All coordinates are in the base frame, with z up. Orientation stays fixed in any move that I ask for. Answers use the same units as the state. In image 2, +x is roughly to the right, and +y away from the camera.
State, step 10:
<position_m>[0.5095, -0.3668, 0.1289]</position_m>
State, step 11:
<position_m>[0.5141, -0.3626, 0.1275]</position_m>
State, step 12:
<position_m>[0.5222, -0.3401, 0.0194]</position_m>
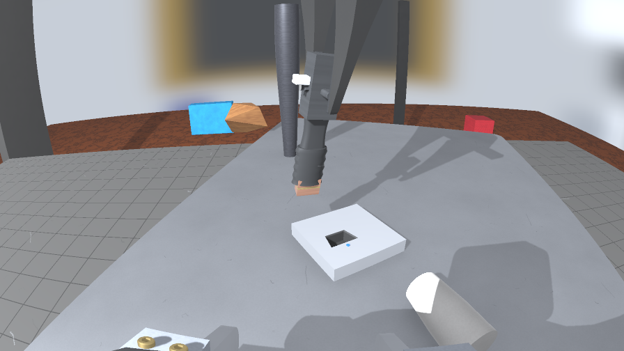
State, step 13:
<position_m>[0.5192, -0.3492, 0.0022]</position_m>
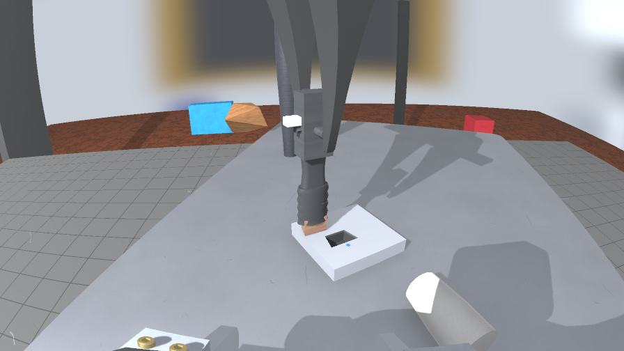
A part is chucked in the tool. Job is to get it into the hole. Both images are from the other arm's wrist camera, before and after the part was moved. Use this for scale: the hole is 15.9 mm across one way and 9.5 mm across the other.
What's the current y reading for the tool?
-0.3492

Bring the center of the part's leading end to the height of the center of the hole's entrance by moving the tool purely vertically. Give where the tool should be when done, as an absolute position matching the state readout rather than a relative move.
[0.5192, -0.3492, 0.0019]

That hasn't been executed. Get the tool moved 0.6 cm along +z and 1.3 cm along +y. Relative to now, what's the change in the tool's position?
[0.0000, 0.0130, 0.0060]
